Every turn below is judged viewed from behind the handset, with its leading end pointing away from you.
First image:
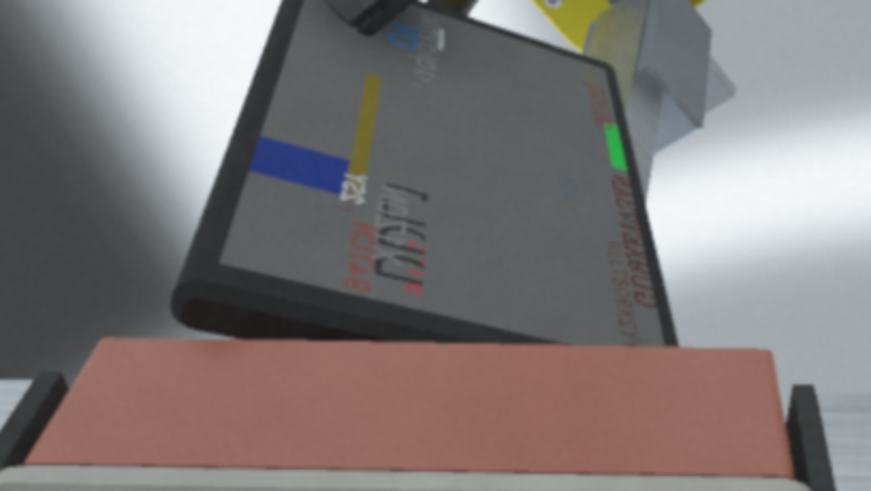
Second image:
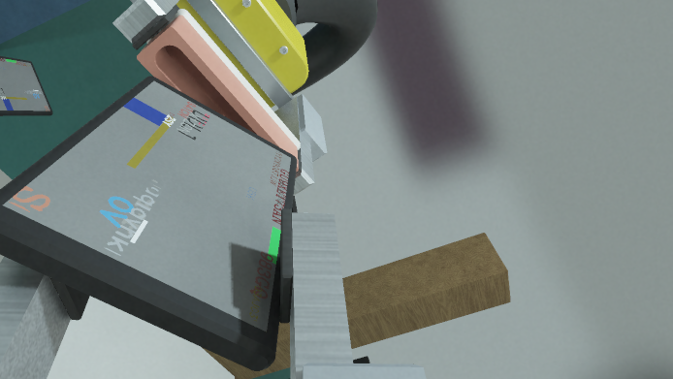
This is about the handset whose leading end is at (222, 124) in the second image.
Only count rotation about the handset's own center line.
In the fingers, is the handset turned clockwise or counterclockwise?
clockwise
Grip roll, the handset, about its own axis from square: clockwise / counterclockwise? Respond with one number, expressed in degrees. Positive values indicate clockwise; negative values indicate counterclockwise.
29
